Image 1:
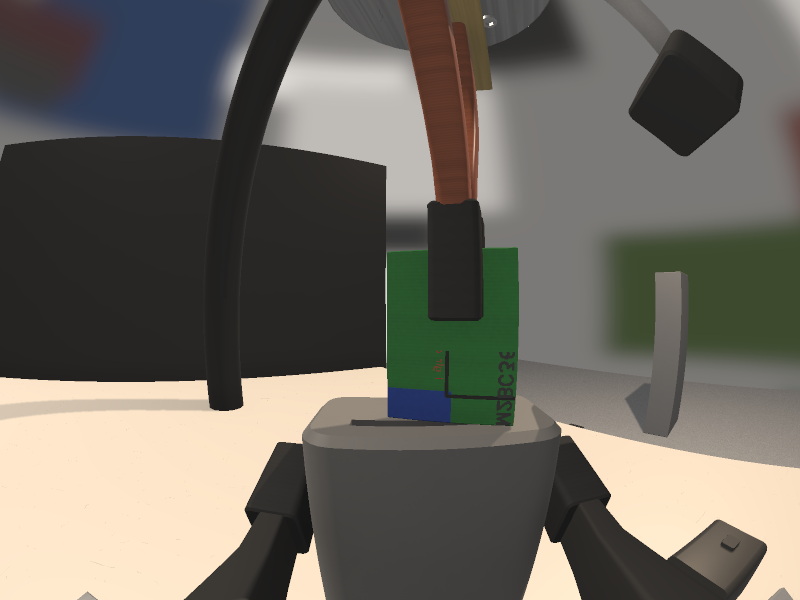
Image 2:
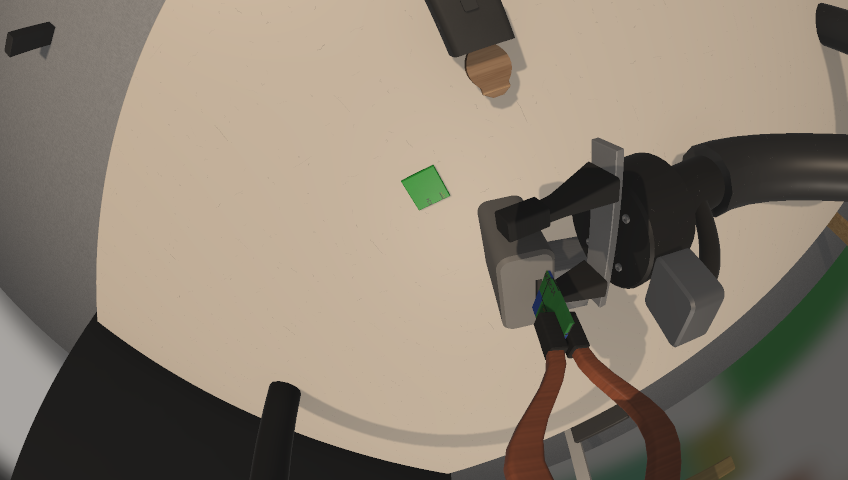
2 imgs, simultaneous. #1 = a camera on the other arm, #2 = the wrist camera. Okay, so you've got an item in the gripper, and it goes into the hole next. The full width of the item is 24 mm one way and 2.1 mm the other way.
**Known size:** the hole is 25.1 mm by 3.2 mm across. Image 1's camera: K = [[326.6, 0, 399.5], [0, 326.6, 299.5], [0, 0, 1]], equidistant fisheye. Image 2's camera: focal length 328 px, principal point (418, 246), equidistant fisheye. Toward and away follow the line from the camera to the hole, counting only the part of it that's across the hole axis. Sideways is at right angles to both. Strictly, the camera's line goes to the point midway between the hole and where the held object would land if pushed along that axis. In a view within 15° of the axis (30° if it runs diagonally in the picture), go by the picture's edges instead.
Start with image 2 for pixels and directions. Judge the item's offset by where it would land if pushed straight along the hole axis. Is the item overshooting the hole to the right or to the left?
right

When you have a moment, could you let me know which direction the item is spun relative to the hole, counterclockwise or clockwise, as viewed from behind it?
Clockwise

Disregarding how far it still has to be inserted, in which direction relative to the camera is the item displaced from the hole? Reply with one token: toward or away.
toward

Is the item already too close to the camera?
Yes
